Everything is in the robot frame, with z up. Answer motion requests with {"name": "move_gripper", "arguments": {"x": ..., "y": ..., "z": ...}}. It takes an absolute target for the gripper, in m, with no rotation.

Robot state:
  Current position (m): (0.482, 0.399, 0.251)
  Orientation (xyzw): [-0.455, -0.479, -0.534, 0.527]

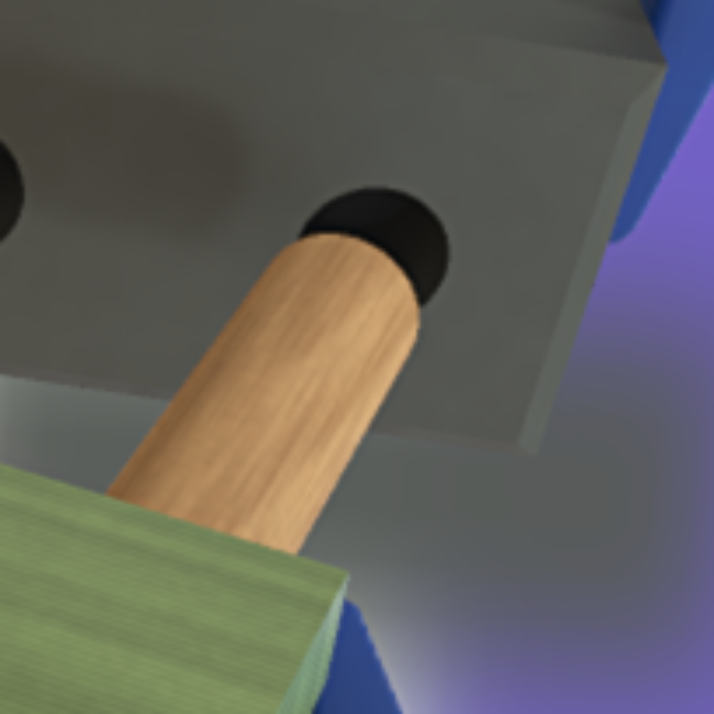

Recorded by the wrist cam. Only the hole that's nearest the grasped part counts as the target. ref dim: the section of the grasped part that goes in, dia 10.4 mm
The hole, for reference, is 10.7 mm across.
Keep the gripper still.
{"name": "move_gripper", "arguments": {"x": 0.482, "y": 0.399, "z": 0.251}}

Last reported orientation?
[-0.455, -0.479, -0.534, 0.527]
